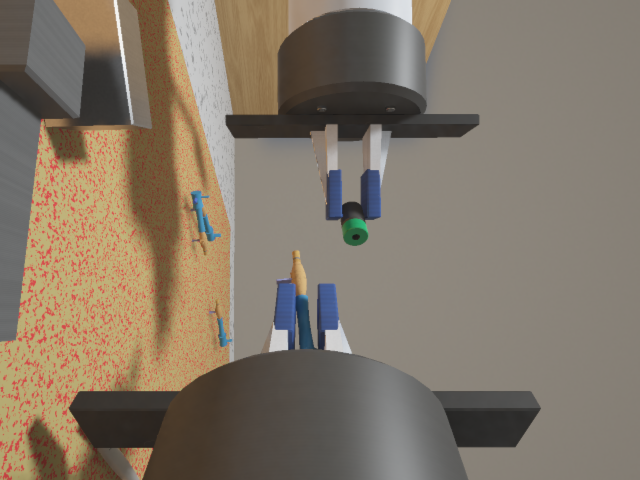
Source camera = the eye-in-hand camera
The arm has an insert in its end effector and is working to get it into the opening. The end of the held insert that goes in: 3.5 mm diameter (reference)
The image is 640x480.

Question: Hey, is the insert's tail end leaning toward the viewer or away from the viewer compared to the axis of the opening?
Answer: away
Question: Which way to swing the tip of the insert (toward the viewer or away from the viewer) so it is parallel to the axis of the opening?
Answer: away
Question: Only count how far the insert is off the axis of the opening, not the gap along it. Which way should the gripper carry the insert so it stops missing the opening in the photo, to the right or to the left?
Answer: It should carry it to the right.
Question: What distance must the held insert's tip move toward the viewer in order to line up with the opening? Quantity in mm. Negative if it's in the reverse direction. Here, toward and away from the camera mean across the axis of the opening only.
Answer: -5.0
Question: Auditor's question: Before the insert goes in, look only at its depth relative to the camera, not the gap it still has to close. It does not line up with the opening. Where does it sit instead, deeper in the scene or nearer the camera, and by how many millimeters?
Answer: Nearer the camera, 5.0 mm
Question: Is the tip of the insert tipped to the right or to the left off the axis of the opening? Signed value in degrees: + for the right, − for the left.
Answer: -4
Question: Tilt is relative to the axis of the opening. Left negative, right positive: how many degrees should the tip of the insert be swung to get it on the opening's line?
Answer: 4°
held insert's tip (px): [295, 252]
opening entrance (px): [355, 237]
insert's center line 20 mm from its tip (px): [300, 289]
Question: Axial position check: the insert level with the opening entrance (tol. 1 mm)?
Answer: no
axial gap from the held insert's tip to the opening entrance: 12.3 mm
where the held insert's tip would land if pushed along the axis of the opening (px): [295, 235]
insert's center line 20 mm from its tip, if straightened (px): [295, 284]
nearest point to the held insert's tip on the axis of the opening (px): [359, 254]
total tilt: 12°
